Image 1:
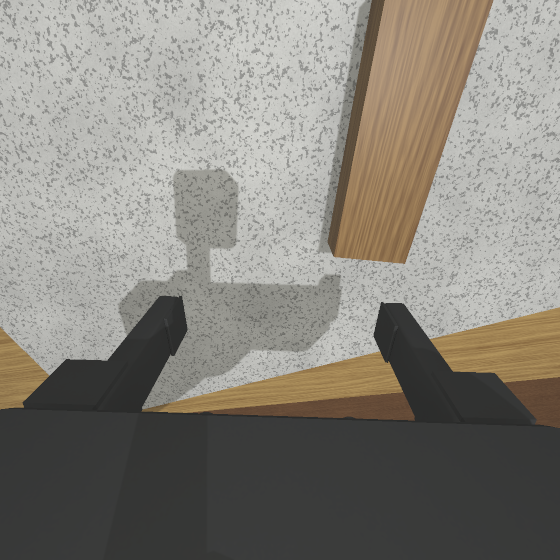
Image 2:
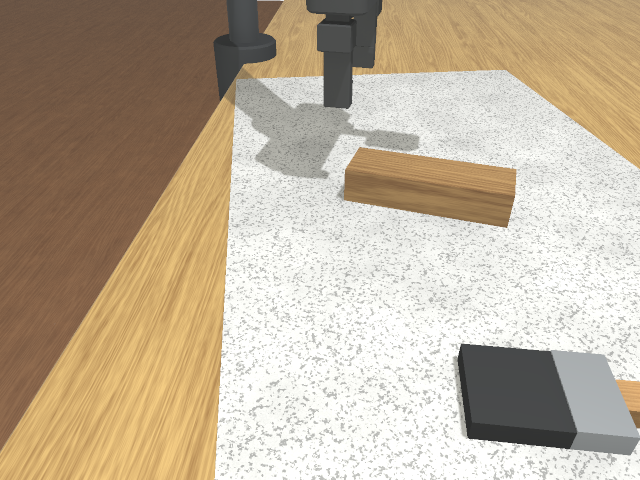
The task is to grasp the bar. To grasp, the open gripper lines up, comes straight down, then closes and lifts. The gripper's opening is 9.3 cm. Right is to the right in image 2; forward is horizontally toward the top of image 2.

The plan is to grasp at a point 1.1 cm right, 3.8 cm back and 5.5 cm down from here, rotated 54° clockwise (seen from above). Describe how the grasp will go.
It slips out as the fingers close.
